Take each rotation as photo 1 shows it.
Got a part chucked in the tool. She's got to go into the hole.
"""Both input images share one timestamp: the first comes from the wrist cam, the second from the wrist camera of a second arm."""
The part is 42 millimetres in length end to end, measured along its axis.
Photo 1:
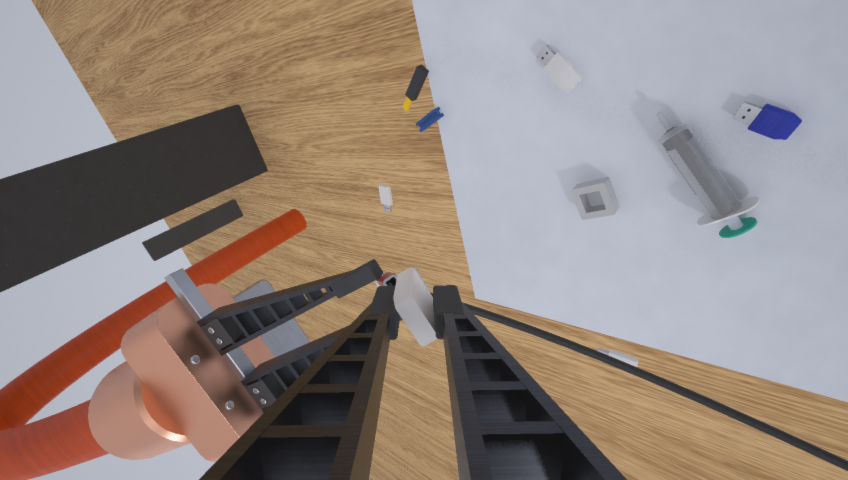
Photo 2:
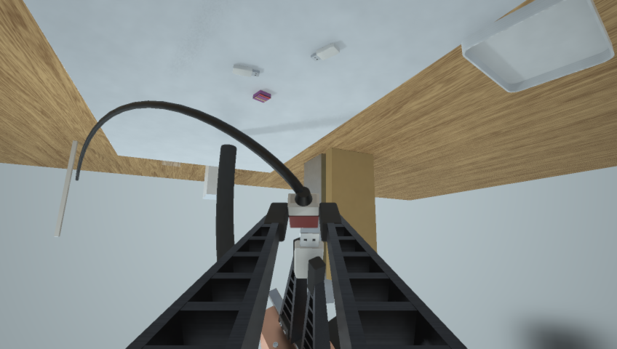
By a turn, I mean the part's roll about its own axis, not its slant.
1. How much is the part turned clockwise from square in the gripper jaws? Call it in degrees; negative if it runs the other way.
-30.9
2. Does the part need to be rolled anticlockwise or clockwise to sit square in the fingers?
Clockwise
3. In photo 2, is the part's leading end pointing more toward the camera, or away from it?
Toward
